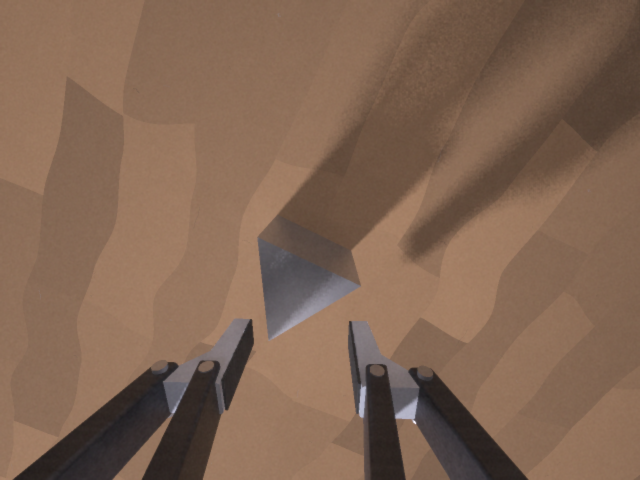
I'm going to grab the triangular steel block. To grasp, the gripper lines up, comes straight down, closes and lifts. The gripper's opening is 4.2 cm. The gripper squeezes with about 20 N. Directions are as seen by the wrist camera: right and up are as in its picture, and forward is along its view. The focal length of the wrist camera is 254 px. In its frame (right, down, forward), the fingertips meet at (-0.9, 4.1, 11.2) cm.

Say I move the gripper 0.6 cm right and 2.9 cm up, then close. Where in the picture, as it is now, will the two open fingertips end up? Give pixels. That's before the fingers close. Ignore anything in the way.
(266, 266) and (362, 268)

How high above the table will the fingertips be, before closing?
1.7 cm

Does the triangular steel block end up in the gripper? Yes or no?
Yes
